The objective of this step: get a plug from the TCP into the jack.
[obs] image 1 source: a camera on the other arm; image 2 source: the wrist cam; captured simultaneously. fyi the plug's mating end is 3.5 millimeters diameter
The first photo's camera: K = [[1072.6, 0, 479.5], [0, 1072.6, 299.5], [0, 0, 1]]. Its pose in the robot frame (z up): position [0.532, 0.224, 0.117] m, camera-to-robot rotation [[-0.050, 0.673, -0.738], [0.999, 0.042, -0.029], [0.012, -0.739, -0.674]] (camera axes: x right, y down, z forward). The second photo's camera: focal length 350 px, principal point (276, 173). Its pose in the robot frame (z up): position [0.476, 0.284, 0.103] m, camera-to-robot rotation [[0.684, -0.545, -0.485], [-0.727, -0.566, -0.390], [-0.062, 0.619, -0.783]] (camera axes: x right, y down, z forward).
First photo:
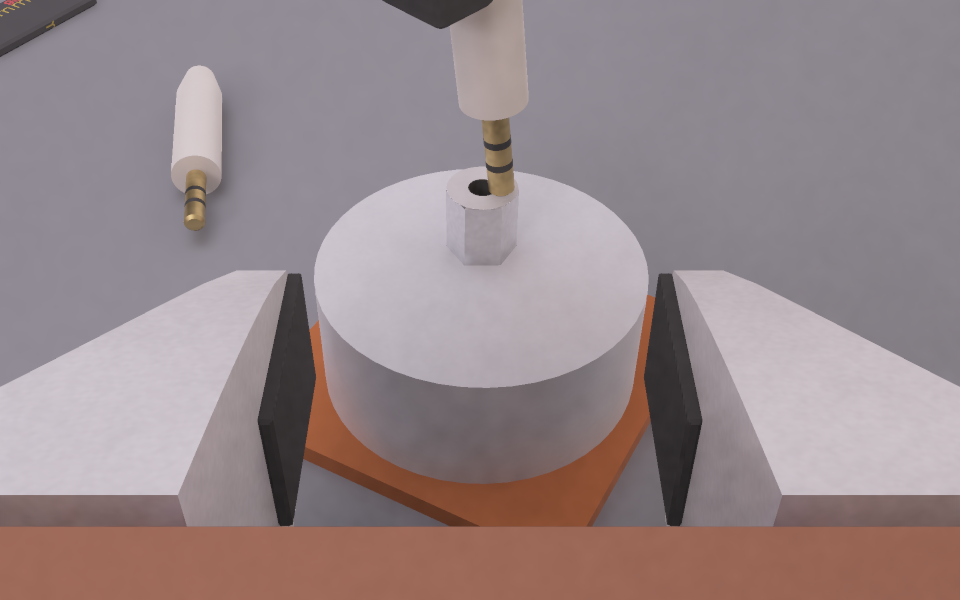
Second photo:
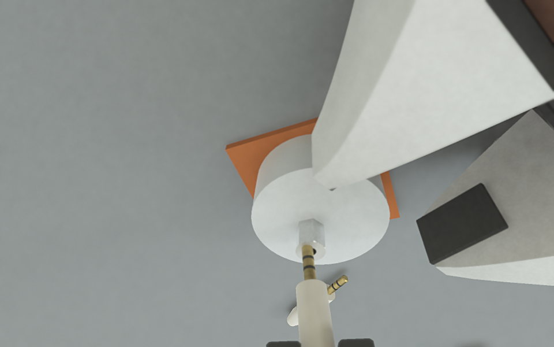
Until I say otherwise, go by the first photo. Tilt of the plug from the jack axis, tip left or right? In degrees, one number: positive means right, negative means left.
+6

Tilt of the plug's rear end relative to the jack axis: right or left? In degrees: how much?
left, 6°

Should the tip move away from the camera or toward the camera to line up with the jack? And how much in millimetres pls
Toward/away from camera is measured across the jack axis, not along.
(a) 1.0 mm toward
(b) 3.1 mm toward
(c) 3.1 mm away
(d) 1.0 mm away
d

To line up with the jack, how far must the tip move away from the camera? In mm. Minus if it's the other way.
+1.0

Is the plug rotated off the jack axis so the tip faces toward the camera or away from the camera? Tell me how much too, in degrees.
away, 1°

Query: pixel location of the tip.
(501, 190)

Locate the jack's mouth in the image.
(482, 187)

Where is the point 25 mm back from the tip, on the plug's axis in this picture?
(486, 19)

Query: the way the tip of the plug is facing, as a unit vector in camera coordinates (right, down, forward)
[0.09, 0.73, 0.68]

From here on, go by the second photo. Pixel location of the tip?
(306, 247)

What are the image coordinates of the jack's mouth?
(310, 251)

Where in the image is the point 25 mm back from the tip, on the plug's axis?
(315, 326)

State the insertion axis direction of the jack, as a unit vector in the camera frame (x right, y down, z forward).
[0.06, -0.62, 0.78]

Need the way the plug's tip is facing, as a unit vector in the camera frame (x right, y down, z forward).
[-0.02, -0.66, 0.75]

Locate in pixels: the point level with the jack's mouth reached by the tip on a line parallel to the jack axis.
(306, 246)

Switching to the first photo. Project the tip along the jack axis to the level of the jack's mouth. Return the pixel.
(501, 192)

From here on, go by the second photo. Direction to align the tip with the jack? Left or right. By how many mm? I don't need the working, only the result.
right, 1.1 mm
